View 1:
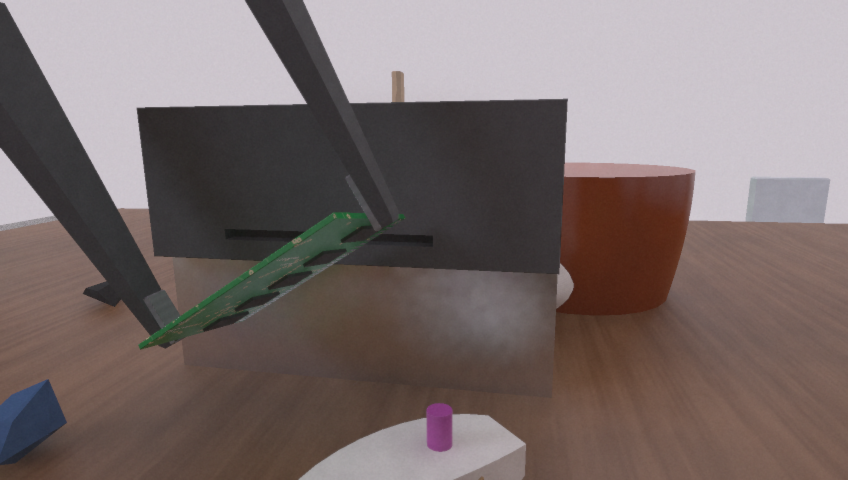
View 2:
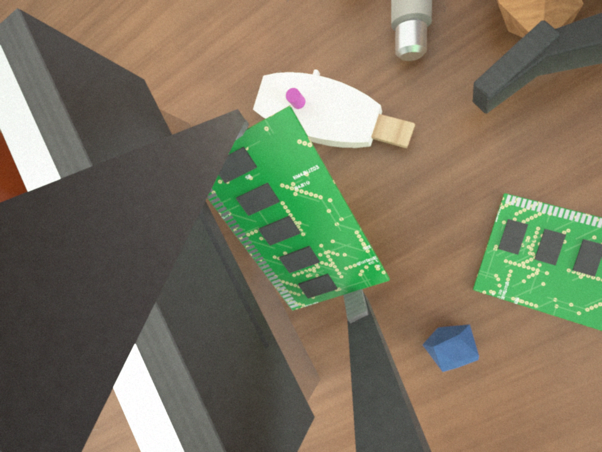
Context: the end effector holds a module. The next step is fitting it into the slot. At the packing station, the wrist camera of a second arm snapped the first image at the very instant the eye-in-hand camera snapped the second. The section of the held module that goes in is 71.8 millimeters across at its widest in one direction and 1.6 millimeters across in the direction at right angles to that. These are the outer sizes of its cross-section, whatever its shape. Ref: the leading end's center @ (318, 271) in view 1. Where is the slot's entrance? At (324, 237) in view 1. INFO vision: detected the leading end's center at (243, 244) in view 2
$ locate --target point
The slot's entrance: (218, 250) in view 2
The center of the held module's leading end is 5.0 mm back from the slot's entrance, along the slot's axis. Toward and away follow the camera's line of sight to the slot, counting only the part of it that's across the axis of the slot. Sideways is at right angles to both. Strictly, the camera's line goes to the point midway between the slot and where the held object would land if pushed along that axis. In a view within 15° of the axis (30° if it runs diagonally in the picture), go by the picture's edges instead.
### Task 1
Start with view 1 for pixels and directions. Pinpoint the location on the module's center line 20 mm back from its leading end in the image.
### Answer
(281, 277)
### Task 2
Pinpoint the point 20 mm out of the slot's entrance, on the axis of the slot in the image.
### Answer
(298, 250)
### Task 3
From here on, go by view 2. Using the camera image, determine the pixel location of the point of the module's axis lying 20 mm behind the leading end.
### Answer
(288, 225)
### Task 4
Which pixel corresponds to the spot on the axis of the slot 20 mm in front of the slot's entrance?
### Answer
(265, 222)
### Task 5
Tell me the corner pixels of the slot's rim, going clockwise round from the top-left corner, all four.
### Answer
(170, 159), (176, 161), (269, 345), (265, 348)
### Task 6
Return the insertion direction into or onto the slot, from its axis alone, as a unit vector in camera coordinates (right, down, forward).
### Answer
[-0.84, 0.49, 0.23]
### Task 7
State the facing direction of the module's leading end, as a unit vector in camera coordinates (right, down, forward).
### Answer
[-0.85, 0.34, 0.39]
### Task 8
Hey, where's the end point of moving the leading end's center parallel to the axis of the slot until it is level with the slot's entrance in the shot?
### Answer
(232, 250)
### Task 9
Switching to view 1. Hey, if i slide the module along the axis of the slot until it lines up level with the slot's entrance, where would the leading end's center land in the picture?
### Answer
(323, 267)
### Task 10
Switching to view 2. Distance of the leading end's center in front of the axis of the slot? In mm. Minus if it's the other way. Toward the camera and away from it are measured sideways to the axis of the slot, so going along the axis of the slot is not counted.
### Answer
-10
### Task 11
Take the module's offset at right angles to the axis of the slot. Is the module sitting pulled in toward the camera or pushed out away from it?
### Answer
Pushed out away from the camera, 10 mm.
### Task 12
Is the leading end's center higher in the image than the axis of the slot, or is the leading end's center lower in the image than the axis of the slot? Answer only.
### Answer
Lower
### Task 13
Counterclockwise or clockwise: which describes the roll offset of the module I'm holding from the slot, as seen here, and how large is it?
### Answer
Counterclockwise, 32°.
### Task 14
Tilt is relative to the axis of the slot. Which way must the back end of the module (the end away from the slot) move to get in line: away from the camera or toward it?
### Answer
Away from the camera
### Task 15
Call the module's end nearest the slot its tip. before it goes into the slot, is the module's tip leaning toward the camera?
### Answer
no
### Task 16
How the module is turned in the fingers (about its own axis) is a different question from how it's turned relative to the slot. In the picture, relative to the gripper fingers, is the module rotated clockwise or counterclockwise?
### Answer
It's rotated counterclockwise.
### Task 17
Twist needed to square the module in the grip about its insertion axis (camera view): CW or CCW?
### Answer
CW
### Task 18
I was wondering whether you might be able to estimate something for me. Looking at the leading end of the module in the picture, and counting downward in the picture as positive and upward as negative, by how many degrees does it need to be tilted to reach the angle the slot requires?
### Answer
+7°
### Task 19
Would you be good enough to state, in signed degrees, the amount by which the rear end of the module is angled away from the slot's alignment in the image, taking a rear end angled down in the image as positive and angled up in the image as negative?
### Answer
+7°
